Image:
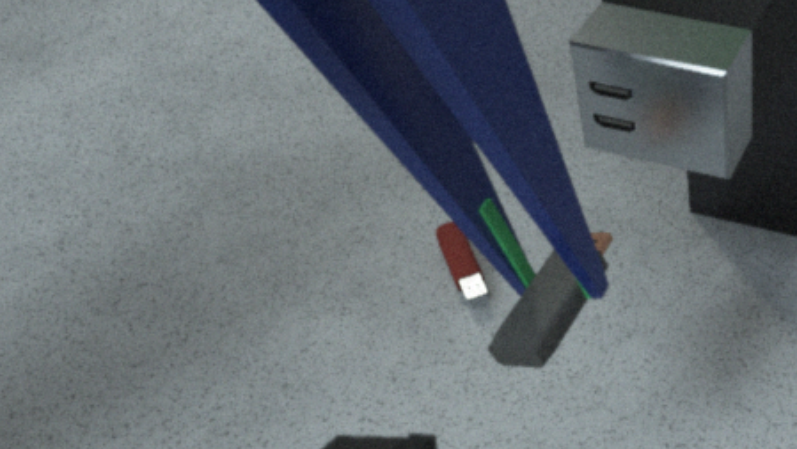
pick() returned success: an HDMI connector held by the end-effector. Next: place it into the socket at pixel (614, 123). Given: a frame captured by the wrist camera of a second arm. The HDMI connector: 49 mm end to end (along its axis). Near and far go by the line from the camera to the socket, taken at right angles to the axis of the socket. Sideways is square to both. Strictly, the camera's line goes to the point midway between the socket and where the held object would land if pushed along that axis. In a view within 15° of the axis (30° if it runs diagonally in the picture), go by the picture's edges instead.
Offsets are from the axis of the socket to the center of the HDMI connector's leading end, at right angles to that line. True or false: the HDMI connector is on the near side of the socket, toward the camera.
False

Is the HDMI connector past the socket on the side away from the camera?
Yes

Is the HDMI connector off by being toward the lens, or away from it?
Away from the lens, 20 mm.

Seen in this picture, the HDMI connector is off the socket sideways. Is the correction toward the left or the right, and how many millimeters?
Toward the left, 14 mm

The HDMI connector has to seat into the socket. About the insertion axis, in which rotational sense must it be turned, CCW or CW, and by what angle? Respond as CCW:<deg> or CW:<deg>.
CW:19

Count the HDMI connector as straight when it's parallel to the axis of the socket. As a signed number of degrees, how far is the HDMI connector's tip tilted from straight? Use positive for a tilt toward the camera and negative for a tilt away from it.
+2°

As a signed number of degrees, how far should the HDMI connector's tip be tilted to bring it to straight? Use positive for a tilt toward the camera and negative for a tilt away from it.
-2°
